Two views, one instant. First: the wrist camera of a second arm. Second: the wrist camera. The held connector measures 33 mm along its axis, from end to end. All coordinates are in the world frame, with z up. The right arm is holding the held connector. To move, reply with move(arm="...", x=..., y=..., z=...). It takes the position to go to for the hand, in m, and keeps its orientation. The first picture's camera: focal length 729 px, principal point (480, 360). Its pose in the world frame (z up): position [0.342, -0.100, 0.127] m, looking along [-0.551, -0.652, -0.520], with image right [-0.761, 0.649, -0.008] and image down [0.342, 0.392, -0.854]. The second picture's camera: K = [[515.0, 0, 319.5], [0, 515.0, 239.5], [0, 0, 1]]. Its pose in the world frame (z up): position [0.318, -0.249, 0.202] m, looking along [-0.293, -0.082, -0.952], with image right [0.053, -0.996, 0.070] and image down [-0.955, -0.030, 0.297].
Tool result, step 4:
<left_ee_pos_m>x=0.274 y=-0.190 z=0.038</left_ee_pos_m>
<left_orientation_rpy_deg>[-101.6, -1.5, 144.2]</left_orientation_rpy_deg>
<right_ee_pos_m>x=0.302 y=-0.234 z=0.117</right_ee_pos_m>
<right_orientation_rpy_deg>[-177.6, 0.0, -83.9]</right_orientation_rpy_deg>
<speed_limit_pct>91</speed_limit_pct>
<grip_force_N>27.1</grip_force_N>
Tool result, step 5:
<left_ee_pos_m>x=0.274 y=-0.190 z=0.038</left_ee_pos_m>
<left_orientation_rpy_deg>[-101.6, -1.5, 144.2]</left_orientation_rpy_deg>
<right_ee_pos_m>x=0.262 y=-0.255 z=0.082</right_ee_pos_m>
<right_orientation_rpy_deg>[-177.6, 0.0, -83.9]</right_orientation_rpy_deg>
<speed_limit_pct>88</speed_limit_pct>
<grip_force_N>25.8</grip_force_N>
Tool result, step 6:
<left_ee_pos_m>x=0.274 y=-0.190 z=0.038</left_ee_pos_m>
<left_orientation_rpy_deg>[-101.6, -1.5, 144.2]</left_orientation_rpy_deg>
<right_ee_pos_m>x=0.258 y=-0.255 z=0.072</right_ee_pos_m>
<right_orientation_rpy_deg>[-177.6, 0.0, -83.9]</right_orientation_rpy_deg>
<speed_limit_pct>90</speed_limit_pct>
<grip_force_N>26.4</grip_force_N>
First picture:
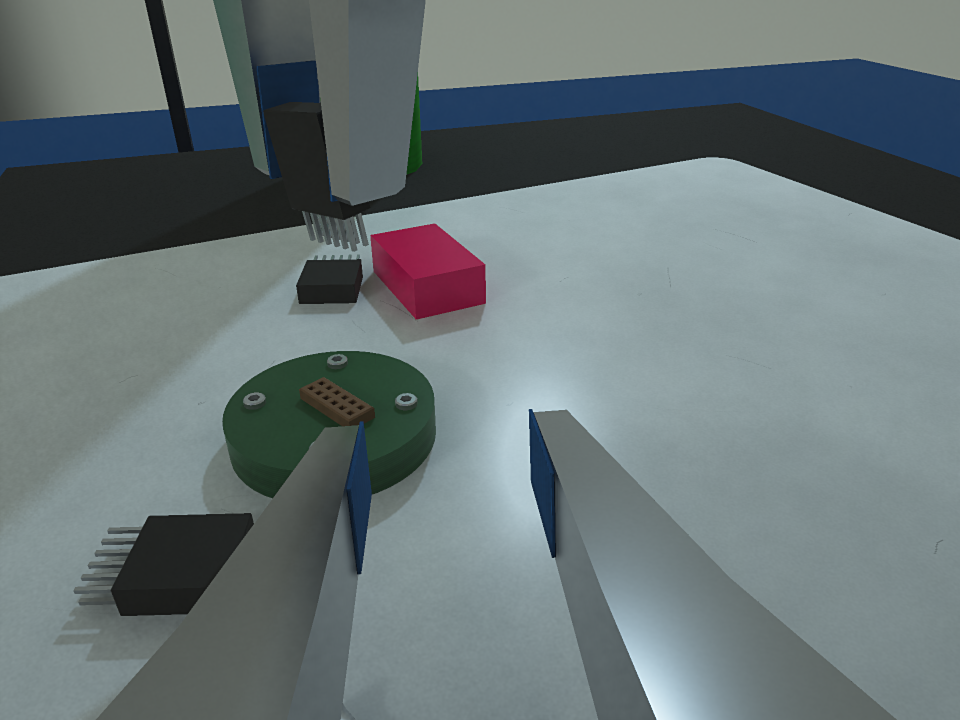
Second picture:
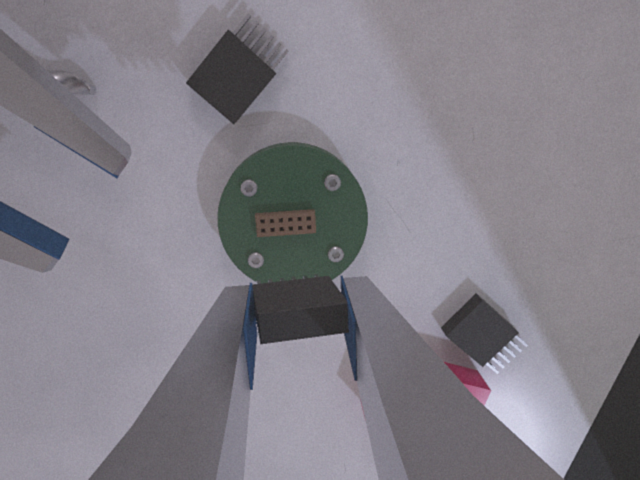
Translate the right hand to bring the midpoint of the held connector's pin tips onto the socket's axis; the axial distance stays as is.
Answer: move(arm="right", x=0.265, y=-0.254, z=0.072)
